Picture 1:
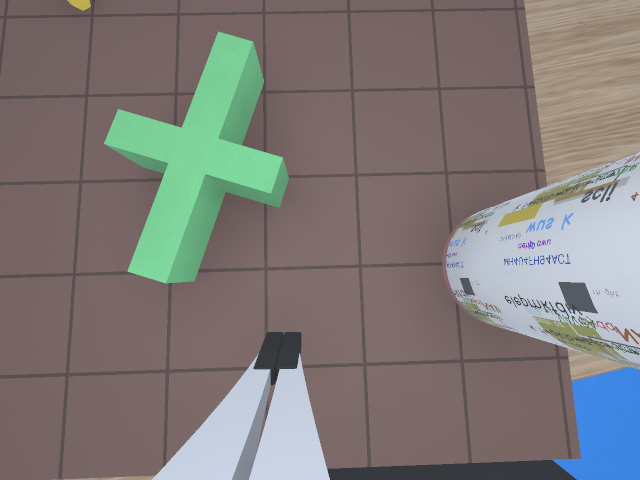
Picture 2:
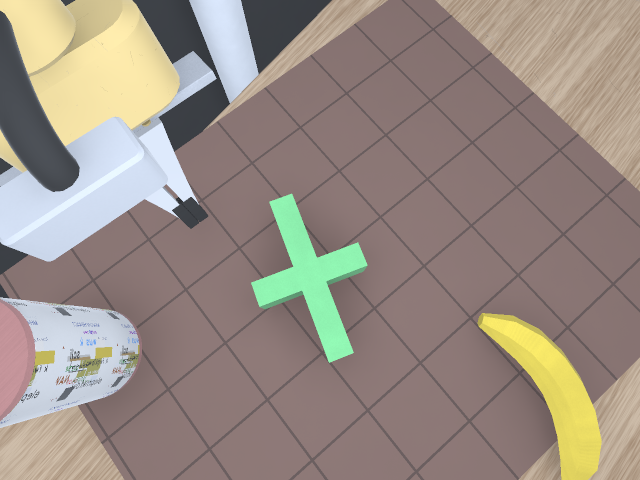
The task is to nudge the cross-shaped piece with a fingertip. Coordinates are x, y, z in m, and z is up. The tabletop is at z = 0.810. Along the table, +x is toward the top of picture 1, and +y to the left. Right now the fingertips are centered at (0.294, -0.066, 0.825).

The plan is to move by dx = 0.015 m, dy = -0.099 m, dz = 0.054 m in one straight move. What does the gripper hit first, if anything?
The can

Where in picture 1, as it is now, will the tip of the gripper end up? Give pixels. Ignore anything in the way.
(581, 330)

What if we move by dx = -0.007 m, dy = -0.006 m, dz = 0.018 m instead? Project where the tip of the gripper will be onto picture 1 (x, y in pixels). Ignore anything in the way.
(291, 365)
